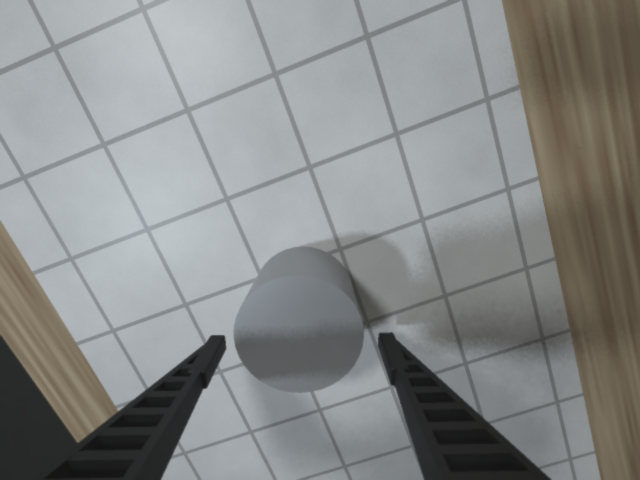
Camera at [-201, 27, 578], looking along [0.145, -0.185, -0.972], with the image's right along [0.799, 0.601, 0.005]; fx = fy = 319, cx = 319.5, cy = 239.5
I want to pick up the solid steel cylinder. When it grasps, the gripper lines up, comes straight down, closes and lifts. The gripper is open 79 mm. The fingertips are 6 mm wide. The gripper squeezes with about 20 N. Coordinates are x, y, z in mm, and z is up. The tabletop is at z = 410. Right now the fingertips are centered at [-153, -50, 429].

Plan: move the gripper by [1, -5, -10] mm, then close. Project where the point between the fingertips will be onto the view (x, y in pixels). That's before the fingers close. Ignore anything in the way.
[298, 338]

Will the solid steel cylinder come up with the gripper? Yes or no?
No
